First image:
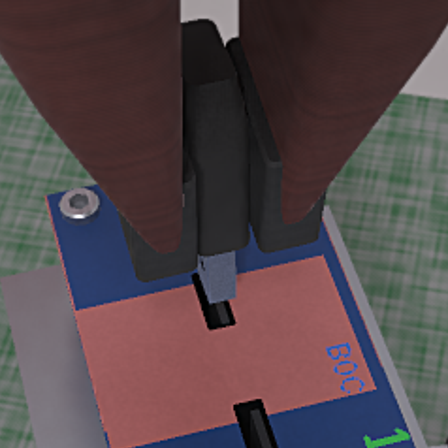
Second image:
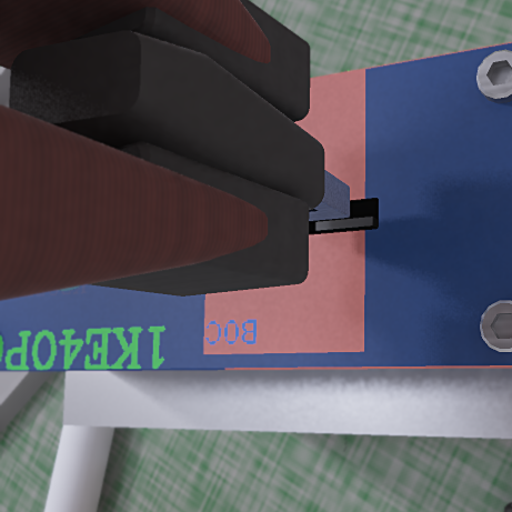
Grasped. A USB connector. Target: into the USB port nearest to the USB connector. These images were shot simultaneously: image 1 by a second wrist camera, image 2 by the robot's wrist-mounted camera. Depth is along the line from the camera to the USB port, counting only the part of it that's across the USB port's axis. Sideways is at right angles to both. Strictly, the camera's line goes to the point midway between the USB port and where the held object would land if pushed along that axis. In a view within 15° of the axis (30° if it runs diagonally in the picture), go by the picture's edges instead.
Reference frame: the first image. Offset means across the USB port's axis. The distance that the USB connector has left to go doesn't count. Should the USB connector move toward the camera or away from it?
away
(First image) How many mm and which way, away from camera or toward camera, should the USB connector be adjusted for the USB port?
1.0 mm away from the camera.
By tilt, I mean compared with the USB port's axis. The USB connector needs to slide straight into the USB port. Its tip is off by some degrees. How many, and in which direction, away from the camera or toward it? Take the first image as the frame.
3 degrees, toward the camera.
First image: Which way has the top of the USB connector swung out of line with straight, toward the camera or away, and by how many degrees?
Away from the camera, 3°
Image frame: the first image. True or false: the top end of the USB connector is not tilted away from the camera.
False
